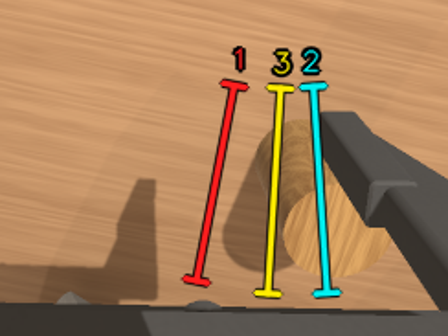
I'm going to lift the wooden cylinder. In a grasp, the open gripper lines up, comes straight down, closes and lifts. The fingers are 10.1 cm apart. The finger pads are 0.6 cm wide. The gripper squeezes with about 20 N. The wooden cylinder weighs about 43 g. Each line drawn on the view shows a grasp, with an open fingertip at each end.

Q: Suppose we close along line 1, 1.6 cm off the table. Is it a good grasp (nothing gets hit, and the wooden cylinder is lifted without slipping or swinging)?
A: No
